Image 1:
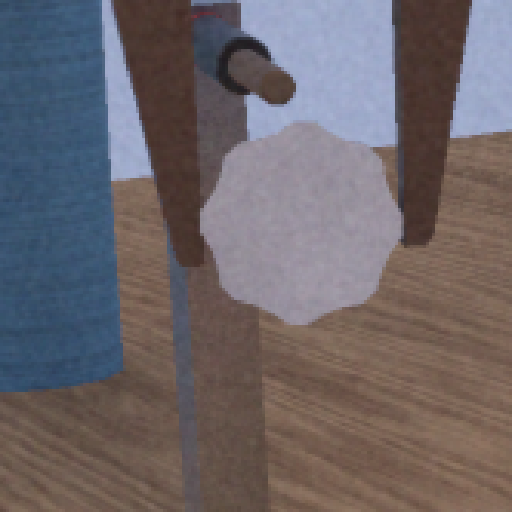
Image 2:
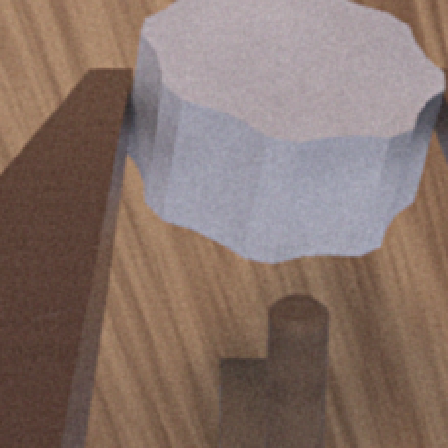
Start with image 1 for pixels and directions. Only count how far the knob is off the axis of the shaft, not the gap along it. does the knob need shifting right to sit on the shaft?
no
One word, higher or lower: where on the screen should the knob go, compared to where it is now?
higher
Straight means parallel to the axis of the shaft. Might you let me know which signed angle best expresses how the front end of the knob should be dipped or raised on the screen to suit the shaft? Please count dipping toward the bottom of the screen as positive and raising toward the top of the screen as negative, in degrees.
-6°
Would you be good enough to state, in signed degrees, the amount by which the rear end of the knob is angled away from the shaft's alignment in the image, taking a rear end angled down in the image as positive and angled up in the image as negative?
-6°
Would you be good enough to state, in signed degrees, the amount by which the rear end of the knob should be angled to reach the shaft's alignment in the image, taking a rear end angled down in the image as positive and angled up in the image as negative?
+6°
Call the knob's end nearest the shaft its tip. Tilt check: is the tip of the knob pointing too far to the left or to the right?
right
